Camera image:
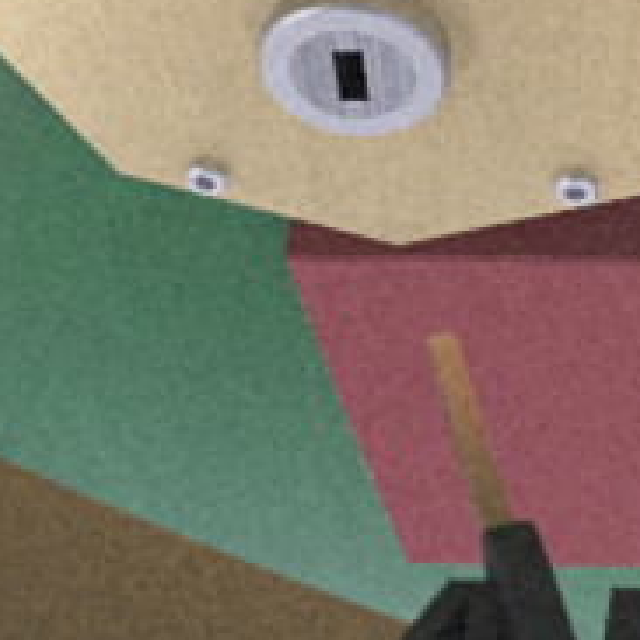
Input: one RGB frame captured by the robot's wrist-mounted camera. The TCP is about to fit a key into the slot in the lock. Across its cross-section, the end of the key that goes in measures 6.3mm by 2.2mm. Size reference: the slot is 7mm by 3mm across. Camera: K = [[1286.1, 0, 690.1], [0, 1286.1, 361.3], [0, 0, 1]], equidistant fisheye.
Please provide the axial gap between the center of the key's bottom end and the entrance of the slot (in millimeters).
24.9 mm
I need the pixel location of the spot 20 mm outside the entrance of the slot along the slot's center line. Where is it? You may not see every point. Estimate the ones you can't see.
[319, 251]
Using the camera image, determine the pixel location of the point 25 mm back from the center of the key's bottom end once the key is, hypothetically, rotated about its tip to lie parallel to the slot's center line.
[416, 620]
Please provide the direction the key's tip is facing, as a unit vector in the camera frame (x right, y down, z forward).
[-0.33, -0.76, 0.56]
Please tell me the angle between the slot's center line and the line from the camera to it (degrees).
49°
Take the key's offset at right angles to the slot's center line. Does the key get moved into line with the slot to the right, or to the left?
left
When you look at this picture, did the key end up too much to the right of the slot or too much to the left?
right
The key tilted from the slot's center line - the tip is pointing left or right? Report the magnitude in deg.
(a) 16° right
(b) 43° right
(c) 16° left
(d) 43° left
c
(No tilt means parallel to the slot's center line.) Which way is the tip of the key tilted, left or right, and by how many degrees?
Left, 16 degrees
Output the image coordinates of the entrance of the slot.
[351, 76]
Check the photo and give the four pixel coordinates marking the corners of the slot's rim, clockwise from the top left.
[331, 50], [363, 50], [370, 101], [340, 100]
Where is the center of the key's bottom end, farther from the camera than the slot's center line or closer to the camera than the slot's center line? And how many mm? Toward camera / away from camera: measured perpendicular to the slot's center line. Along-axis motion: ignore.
farther, 4.1 mm
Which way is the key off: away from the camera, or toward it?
away
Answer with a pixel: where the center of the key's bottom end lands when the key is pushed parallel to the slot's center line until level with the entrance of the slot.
[463, 120]
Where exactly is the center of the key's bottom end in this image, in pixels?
[439, 342]
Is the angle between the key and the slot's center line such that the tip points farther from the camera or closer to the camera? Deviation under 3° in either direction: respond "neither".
farther
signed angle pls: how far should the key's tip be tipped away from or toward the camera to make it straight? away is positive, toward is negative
-12°
